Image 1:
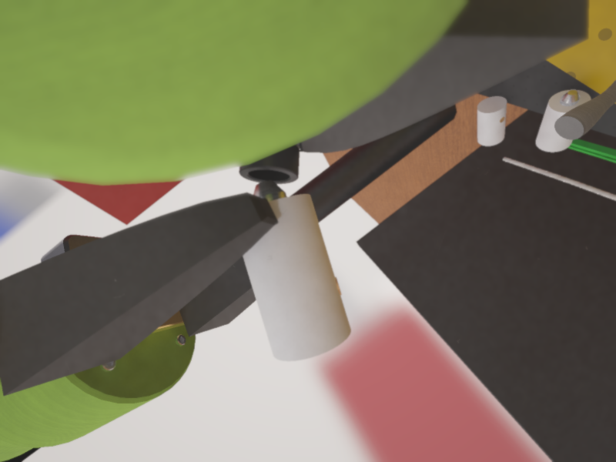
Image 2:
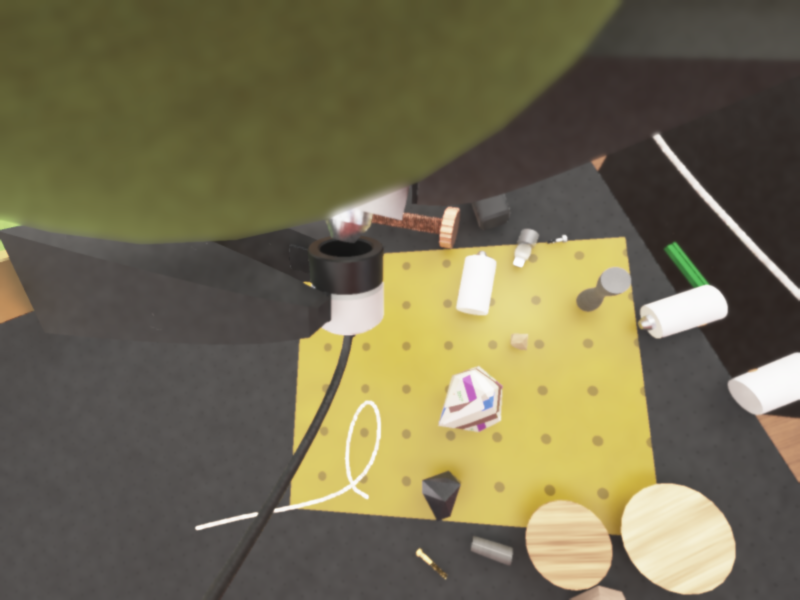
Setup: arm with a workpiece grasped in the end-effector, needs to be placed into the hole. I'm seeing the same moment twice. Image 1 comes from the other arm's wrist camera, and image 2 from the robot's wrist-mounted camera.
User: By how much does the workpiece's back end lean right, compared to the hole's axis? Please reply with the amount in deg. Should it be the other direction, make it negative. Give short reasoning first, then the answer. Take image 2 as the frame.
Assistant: Tip at (342, 239)
10 mm back along its center line: (350, 203)
If it were straight, that would be at (341, 203)
The difference has a component of 9.3 px right
At about 3.79 px/mm, that's 9.3 / 3.79 = 2.5 mm
Its back end leans asin(2.5 / 10) = 14° that way, so its tip points left
Final answer: +14
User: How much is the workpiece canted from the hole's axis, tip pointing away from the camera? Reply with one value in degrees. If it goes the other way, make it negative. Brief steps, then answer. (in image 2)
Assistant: If it were straight, the workpiece would be seen about 71° from end-on
It's seen about 85° from end-on
Its back end leans 85 - 71 = 14° away from the camera, so its tip points toward the camera
Final answer: -14
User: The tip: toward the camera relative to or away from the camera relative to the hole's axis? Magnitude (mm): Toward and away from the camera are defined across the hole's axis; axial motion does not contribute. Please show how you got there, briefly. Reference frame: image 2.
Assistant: Image 2: tip at (342, 239), hole at (346, 246)
Image 1: tip at (264, 183), hole at (269, 176)
Let g be the gap along the axis, d the offset away from image 2's camera, and s the offset to the right in image 2
s ≈ -0.8 mm
In image 2 it looks 1.8 mm out along the axis: 0.94 g + 0.35 d = 1.8
In image 1 it looks -1.6 mm across the axis (right is positive): 0.77 d + 0.64 s = -1.6
Solving: g = 2.4 mm, d = -1.4 mm
Final answer: toward, 1.4 mm
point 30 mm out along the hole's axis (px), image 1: (264, 260)
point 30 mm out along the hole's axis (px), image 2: (340, 129)
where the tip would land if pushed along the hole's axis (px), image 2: (343, 248)
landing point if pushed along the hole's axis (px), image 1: (264, 176)
